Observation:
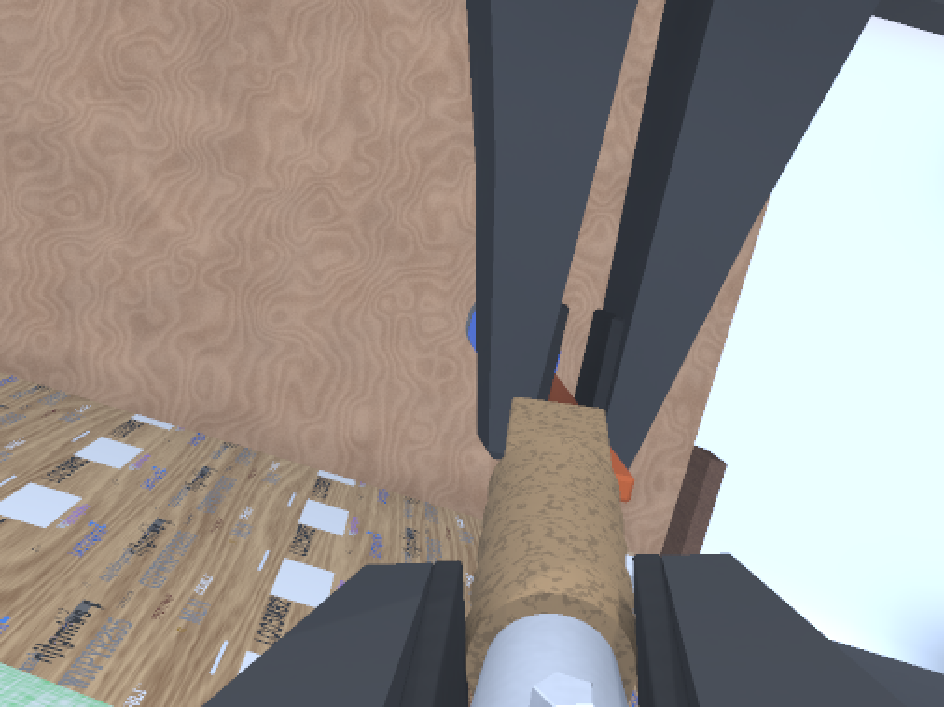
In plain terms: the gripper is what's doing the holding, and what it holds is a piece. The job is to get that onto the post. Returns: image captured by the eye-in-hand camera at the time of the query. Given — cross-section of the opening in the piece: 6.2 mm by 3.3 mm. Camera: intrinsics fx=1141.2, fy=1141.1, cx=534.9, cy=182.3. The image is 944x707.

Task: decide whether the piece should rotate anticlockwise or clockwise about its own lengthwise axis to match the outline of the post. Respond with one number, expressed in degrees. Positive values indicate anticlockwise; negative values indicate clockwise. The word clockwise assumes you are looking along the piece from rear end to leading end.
-7
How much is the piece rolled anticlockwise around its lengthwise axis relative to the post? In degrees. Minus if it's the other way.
7
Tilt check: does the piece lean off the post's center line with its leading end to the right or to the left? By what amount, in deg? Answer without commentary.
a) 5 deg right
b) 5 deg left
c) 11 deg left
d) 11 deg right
d
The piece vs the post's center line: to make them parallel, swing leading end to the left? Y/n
Yes
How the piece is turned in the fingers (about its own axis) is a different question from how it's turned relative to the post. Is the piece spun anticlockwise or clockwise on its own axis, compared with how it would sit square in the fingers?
Clockwise
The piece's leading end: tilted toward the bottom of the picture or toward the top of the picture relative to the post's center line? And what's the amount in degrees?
2 deg up
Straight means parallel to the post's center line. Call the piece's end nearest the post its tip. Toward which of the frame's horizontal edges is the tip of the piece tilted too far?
Toward the top edge
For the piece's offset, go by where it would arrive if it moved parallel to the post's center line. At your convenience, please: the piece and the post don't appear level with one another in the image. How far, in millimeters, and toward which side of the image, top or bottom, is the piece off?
Toward the top, 6.7 mm
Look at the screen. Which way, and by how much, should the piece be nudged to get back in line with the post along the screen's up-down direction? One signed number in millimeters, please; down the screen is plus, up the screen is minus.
+6.7 mm
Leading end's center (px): [554, 433]
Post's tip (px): [608, 487]
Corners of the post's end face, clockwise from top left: [589, 474], [631, 482], [627, 499], [585, 491]
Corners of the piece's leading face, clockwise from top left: [512, 395], [605, 408], [596, 471], [504, 458]
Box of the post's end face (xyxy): [585, 474, 631, 499]
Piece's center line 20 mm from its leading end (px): [553, 509]
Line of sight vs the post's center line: 23 deg
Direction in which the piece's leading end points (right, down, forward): [0.02, -0.11, 0.99]
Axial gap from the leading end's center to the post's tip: 1.7 mm
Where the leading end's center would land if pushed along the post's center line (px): [551, 428]
